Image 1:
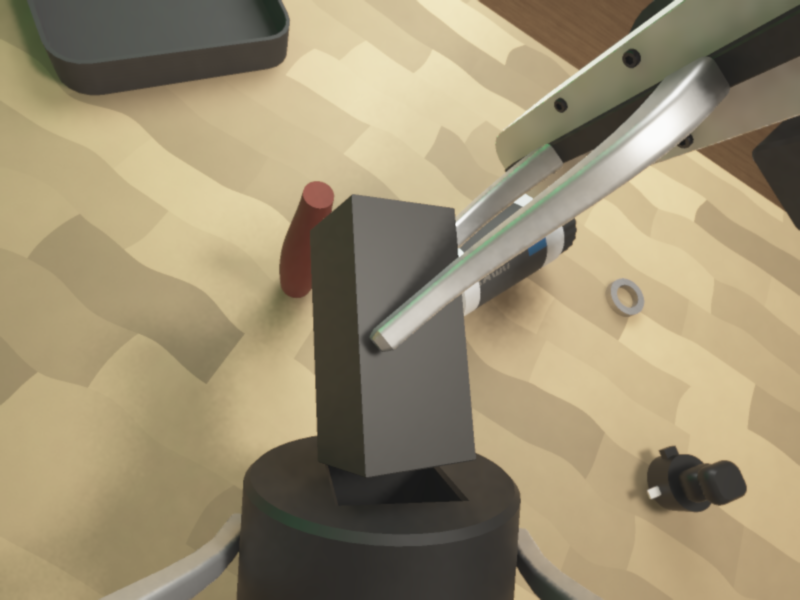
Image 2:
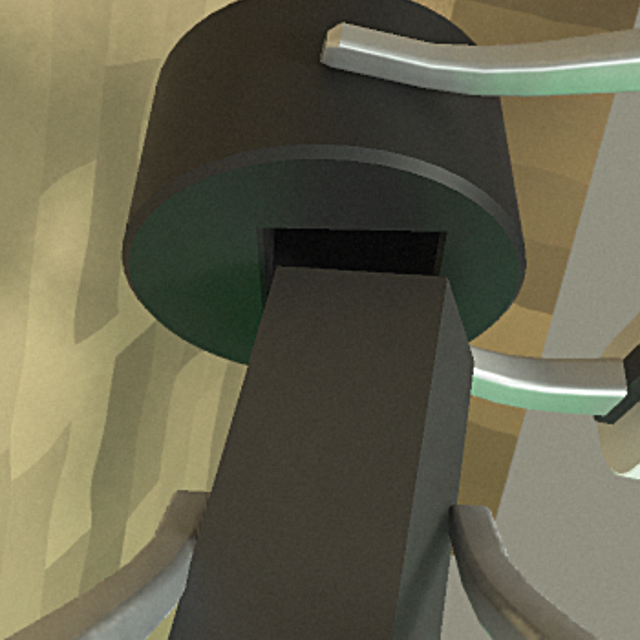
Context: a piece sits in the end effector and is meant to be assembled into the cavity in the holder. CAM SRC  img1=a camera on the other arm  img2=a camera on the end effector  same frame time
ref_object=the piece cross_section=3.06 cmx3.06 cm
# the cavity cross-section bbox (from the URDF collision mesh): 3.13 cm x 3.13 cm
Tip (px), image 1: [393, 461]
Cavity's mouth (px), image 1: [389, 476]
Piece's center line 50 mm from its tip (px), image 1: [382, 274]
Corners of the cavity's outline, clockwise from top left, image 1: [326, 457], [427, 456], [464, 499], [339, 503]
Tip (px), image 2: [379, 314]
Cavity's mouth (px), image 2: [348, 282]
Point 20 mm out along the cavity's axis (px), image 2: [348, 382]
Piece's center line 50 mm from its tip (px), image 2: [317, 618]
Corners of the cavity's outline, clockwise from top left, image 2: [261, 230], [440, 234], [425, 327], [268, 323]
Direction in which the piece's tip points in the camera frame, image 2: [0.23, -0.74, 0.63]
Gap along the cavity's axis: 6.2 mm
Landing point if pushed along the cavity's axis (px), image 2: [378, 284]
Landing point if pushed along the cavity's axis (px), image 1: [391, 484]

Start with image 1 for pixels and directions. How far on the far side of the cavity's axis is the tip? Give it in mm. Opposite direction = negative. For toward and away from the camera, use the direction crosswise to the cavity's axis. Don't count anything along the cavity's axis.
-5.6

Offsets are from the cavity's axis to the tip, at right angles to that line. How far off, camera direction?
5.6 mm too close to the camera.

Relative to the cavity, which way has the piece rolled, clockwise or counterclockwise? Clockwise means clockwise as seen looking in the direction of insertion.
Counterclockwise

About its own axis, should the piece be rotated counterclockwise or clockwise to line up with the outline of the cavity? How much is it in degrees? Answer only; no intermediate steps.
Clockwise, 15°

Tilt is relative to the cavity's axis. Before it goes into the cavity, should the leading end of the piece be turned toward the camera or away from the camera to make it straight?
away

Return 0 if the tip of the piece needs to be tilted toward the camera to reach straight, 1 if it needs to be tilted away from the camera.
1

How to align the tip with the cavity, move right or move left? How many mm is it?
Left, 0.8 mm

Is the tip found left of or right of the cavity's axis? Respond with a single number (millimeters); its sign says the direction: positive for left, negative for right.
-0.8

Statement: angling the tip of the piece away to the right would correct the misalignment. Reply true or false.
false

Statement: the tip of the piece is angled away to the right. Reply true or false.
true

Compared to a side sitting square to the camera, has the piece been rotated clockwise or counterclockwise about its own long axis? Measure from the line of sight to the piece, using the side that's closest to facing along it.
Counterclockwise

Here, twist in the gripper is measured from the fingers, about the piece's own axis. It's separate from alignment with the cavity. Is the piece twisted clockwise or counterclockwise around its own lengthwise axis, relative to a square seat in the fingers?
Counterclockwise
